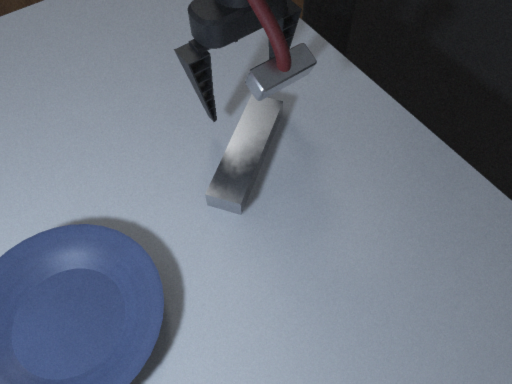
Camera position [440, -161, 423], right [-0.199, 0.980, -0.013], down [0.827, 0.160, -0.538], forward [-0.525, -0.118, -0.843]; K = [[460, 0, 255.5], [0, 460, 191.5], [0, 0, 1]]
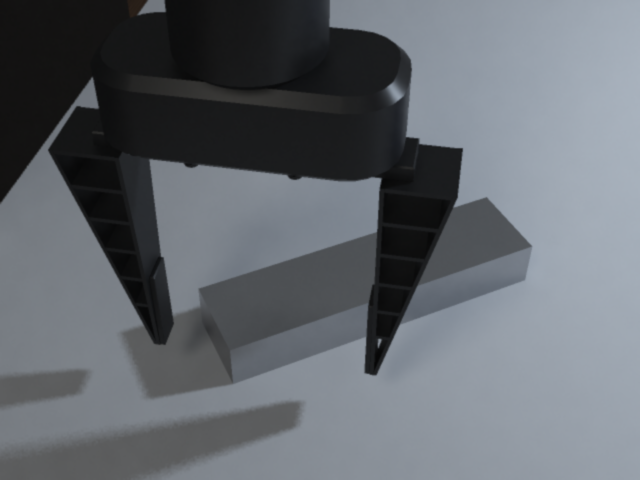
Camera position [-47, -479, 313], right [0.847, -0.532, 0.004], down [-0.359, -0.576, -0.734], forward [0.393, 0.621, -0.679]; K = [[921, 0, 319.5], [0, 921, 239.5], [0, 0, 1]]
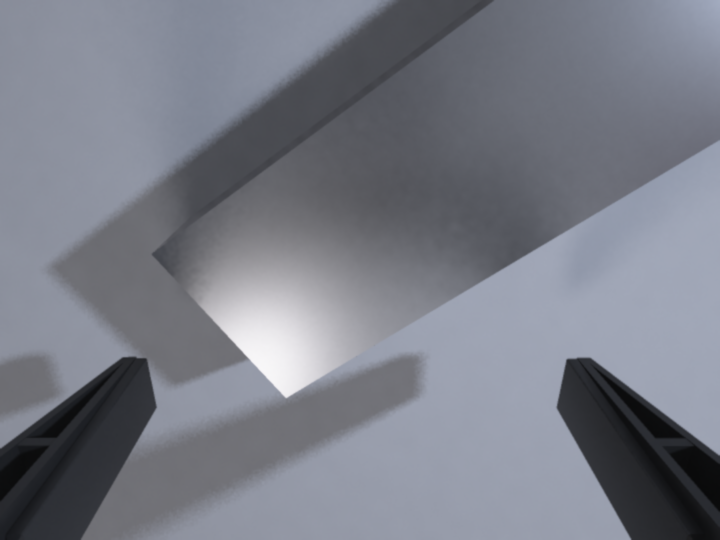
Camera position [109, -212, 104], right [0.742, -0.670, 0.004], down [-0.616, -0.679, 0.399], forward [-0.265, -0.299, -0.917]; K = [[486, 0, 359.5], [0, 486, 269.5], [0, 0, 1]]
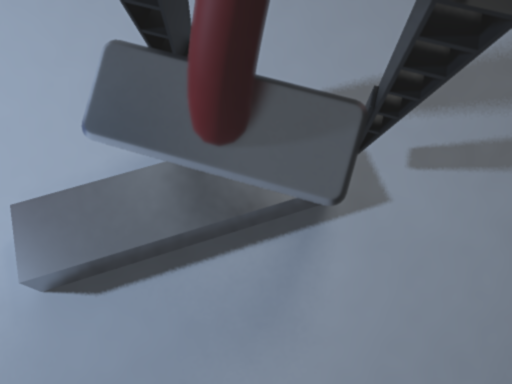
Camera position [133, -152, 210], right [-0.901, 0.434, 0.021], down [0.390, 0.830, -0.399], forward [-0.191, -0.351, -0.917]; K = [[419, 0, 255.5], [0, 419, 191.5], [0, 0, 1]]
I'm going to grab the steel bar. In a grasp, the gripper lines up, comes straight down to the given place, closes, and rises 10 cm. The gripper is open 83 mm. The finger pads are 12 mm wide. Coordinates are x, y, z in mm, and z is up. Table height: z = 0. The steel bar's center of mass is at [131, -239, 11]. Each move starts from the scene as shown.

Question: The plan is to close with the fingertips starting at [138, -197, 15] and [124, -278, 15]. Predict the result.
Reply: It's held firmly, and lifts cleanly.

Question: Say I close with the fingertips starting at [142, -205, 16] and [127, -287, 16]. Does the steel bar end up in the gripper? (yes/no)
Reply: yes

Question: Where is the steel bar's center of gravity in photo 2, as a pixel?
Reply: [368, 284]

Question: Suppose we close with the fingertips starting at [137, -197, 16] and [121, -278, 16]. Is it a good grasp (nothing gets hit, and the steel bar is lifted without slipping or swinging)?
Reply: Yes.

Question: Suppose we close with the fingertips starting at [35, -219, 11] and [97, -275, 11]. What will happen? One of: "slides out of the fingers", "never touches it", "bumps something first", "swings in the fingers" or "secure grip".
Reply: slides out of the fingers

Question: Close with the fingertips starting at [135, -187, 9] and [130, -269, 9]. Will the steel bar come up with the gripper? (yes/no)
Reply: yes

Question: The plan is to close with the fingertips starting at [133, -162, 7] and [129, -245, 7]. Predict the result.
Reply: A finger hits the steel bar on the way in.

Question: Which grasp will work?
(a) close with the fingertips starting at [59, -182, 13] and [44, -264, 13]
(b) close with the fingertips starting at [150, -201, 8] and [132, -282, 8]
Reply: (b)

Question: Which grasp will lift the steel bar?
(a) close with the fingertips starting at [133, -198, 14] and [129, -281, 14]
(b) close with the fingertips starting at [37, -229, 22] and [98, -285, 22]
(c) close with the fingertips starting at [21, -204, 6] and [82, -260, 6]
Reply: (a)
